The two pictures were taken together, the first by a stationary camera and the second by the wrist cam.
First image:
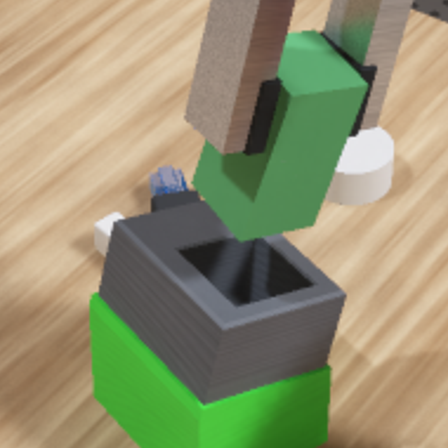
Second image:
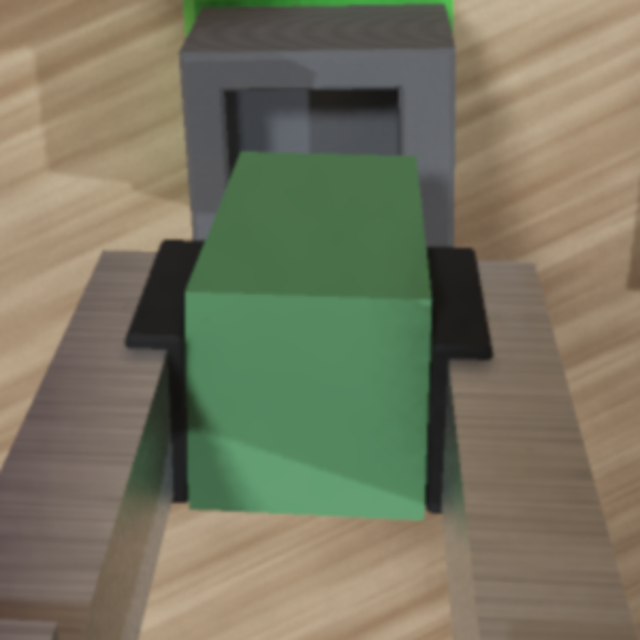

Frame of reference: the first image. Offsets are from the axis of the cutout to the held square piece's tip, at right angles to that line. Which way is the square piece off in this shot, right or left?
It's off to the left.
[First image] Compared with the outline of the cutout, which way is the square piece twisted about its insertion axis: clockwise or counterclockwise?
It's twisted clockwise.
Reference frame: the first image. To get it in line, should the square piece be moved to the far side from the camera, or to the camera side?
To the far side from the camera, 1.5 mm.
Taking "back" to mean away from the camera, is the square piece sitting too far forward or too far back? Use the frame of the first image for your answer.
too far forward
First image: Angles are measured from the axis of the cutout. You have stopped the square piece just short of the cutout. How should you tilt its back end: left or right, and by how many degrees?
Left, 4°
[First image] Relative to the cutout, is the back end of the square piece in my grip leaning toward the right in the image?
Yes
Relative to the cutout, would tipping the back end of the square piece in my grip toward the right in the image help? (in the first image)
No
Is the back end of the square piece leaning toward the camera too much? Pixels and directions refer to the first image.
Yes
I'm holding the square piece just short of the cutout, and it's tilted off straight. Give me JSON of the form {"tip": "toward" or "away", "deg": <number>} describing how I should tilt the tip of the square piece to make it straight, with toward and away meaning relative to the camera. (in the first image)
{"tip": "toward", "deg": 4}
